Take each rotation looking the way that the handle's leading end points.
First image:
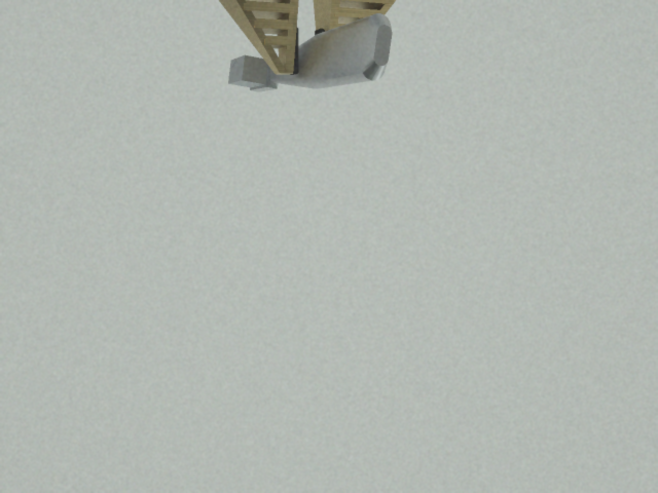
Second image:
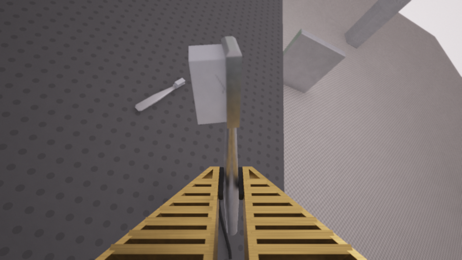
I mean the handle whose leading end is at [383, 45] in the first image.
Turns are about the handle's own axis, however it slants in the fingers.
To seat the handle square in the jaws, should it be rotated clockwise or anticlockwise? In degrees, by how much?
clockwise, 8°
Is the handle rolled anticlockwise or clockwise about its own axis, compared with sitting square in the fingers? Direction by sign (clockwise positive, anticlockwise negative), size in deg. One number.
-8
